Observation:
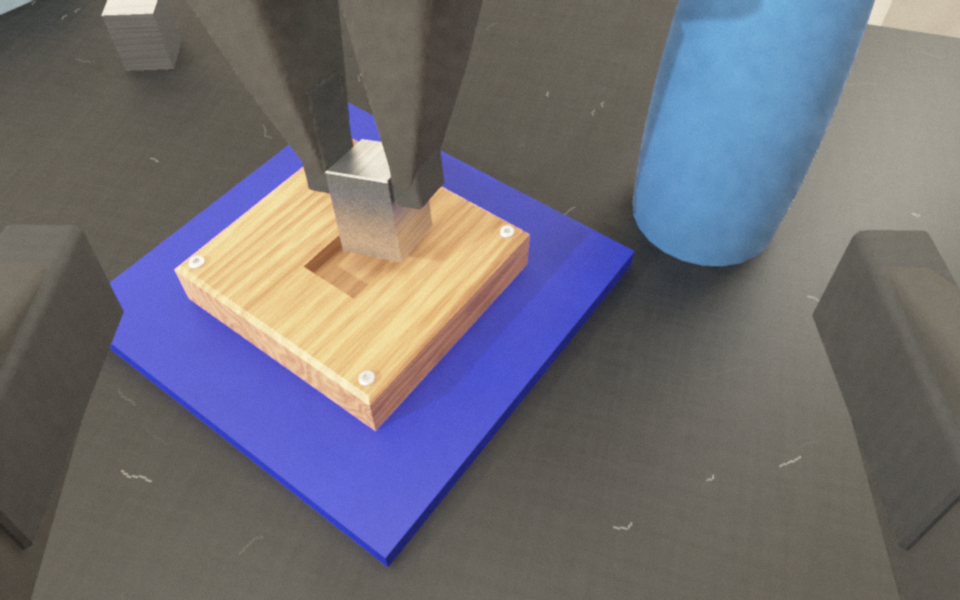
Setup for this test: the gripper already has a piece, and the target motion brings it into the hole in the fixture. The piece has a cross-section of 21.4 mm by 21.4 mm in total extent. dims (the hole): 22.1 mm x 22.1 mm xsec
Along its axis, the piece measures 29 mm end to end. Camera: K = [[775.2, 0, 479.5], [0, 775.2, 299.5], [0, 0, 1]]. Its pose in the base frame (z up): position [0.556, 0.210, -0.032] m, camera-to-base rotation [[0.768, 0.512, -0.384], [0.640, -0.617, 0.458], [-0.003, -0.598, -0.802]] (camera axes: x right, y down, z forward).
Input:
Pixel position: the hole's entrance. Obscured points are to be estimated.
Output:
x=351, y=260
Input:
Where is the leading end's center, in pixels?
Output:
x=388, y=239
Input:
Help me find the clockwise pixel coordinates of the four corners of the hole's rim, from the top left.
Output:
x=303, y=266, x=349, y=225, x=399, y=255, x=354, y=299
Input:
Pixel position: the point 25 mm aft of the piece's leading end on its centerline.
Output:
x=376, y=171
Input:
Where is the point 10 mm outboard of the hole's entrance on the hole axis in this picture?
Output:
x=347, y=240
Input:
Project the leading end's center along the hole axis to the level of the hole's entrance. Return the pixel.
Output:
x=390, y=248
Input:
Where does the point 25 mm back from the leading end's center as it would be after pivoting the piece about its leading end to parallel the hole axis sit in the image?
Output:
x=380, y=183
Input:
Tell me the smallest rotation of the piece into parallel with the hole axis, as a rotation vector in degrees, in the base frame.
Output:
[8, 13, 0]
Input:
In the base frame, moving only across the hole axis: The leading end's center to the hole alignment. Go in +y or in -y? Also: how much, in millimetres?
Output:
-y, 11.8 mm
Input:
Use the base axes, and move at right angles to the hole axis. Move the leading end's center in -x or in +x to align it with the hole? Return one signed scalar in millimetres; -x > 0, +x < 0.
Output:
6.0
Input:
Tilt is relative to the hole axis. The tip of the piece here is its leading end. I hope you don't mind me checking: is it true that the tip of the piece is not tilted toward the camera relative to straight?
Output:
No
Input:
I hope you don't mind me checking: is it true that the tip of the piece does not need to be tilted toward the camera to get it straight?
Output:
Yes
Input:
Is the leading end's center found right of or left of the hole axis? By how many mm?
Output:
right, 13.0 mm
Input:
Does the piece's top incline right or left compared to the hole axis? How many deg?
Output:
left, 1°
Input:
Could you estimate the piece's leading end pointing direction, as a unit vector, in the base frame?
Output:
[0.22, -0.14, -0.97]
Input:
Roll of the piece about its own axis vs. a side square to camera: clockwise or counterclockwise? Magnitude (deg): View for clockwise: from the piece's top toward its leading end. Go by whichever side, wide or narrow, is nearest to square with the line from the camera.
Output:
clockwise, 35°
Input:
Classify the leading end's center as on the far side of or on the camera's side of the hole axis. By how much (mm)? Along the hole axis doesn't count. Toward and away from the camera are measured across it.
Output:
far side, 2.4 mm
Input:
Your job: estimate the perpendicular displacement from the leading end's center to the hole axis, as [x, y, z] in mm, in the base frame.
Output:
[-6.0, -11.8, 0.0]
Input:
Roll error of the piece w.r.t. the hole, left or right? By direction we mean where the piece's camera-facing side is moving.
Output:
right
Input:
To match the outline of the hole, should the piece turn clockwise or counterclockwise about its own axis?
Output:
clockwise
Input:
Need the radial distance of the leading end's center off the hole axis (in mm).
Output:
13.2 mm
